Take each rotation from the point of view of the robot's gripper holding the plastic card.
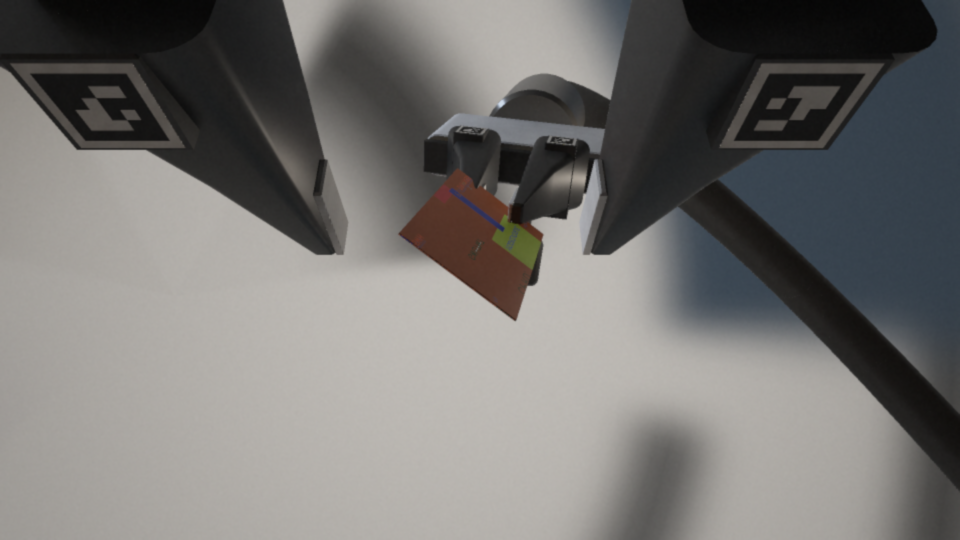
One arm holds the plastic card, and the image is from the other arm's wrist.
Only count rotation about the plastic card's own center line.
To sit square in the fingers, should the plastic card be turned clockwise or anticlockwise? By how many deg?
32° clockwise

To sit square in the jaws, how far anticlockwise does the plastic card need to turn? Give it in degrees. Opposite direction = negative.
-32
